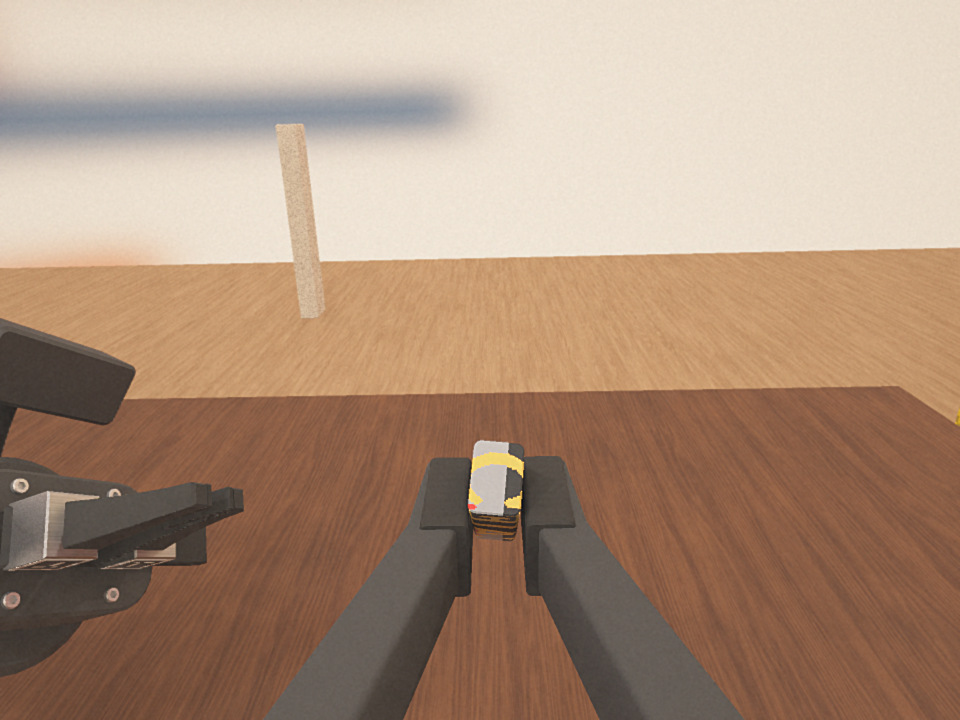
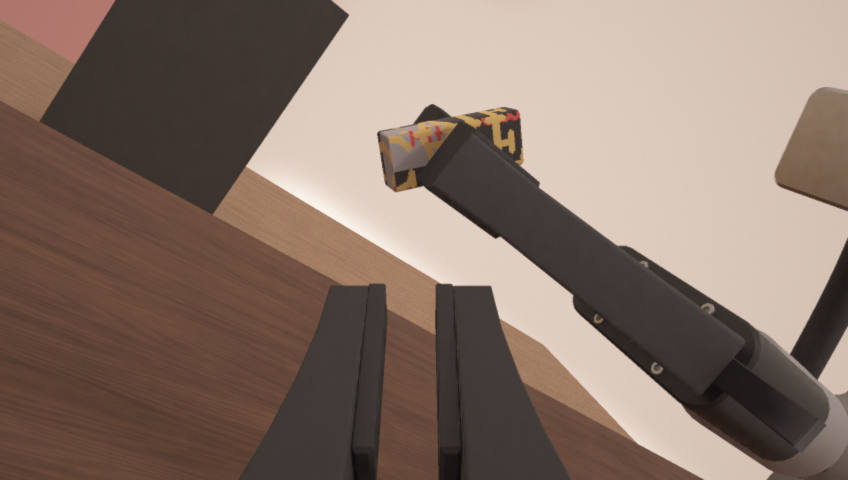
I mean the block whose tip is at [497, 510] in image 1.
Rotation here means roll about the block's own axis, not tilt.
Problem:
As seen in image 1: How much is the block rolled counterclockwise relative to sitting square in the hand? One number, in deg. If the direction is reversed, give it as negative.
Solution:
-6
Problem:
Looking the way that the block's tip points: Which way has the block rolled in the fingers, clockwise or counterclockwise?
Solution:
Clockwise
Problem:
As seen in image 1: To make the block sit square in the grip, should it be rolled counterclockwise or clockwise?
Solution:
Counterclockwise
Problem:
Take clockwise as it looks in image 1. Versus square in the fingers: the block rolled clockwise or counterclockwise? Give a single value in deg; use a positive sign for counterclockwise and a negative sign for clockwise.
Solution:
-6
